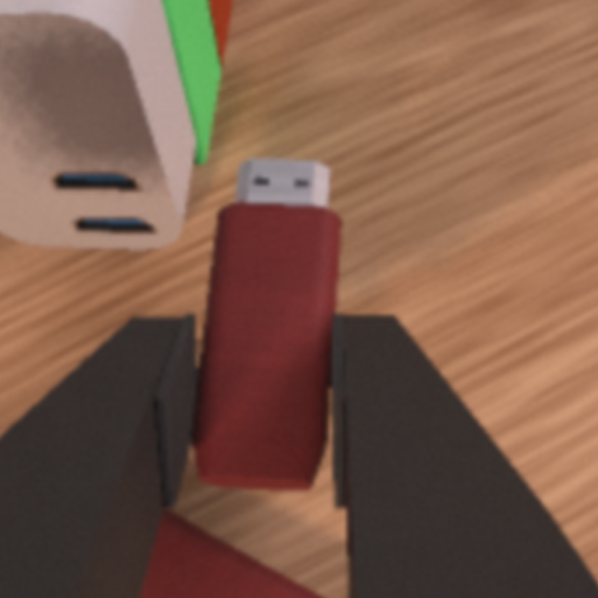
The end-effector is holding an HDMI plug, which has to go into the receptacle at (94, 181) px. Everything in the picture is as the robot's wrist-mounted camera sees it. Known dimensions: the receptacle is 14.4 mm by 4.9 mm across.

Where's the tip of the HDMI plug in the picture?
(284, 166)
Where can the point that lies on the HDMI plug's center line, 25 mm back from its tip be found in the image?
(270, 312)
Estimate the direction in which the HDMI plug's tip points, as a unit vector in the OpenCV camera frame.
[0.06, -0.93, 0.36]
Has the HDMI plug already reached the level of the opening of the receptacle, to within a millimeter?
yes
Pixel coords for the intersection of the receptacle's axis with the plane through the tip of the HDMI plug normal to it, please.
(93, 182)
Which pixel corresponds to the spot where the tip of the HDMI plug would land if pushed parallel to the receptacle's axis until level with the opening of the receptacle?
(284, 165)
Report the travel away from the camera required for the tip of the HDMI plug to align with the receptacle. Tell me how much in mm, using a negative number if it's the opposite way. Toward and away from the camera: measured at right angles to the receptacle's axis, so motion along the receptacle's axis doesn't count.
13.9
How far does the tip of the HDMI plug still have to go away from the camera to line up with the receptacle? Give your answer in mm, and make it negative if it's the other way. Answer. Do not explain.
13.9
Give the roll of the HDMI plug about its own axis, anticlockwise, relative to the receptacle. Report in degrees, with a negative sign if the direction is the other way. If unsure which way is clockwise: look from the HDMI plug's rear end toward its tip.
-2
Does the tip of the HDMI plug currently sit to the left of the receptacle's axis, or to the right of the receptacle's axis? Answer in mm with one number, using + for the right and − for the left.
29.9
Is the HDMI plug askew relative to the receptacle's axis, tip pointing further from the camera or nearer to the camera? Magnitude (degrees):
1 degree nearer
